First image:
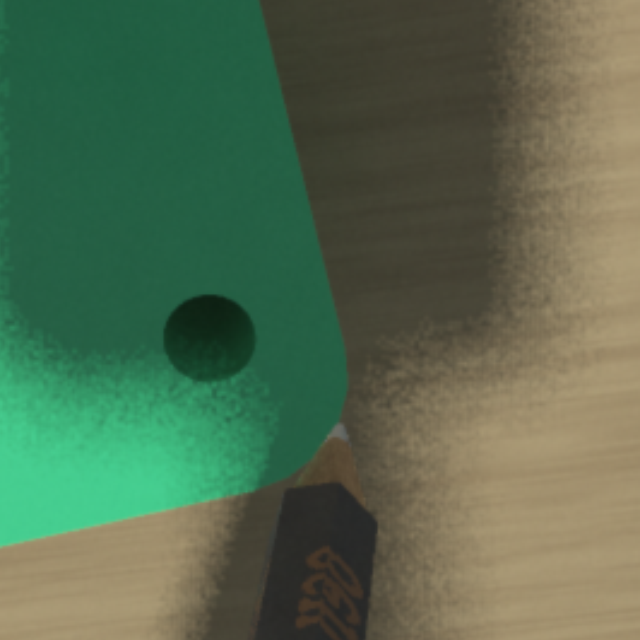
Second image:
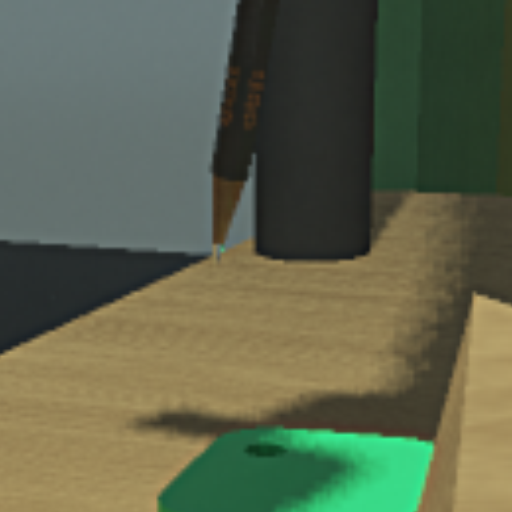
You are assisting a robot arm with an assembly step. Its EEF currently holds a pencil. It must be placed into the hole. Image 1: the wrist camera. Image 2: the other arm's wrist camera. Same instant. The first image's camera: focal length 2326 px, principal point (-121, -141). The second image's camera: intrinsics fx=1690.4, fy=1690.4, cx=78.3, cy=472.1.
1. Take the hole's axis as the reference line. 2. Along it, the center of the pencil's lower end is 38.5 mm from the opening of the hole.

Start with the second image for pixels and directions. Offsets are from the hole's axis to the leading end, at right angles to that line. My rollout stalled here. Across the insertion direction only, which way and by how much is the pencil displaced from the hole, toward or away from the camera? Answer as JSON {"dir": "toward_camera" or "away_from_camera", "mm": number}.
{"dir": "toward_camera", "mm": 3}
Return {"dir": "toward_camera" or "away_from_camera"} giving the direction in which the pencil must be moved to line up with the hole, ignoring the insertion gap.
{"dir": "away_from_camera"}
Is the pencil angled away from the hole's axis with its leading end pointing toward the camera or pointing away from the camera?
Away
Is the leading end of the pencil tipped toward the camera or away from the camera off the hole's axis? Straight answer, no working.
Away
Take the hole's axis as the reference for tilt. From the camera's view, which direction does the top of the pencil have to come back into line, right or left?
Left
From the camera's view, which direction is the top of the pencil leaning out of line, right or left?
Right
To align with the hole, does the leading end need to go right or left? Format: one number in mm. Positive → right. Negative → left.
10
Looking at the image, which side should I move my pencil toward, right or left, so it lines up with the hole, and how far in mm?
Right, 10 mm
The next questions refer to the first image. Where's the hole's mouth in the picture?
(209, 338)
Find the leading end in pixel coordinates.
(339, 428)
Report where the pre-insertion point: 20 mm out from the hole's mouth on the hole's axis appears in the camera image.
(227, 426)
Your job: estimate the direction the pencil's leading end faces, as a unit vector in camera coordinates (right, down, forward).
[0.25, -0.17, 0.95]
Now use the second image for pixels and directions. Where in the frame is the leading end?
(214, 264)
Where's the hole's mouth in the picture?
(265, 450)
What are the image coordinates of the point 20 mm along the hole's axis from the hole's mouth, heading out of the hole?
(266, 353)
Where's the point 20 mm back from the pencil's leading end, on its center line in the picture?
(231, 163)
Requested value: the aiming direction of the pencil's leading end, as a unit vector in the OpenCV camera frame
[-0.12, 0.90, 0.41]
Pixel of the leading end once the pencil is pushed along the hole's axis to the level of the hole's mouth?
(215, 454)
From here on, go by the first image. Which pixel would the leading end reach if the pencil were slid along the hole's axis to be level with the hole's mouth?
(285, 258)
